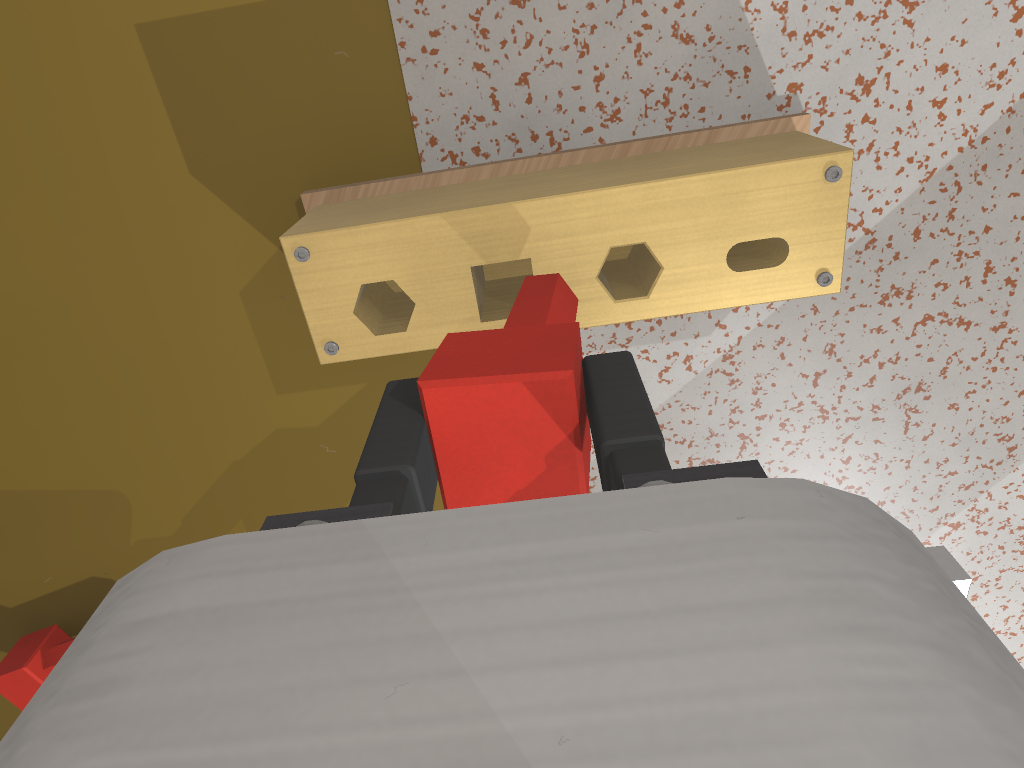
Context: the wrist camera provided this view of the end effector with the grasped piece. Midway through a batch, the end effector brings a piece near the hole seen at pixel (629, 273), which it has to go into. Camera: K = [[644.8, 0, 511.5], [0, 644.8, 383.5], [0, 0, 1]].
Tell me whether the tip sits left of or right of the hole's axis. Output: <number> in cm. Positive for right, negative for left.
-2.53

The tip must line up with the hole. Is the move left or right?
Right
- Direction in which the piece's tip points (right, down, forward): [0.13, -0.42, 0.90]

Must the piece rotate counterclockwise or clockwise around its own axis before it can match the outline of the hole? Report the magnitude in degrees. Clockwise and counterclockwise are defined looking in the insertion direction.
0.4° counterclockwise

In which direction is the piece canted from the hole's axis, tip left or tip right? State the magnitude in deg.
6.2° right
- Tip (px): (545, 302)
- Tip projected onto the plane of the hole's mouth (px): (543, 287)

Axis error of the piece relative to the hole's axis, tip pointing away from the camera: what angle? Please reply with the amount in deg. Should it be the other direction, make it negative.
+5.6
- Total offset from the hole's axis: 2.57 cm
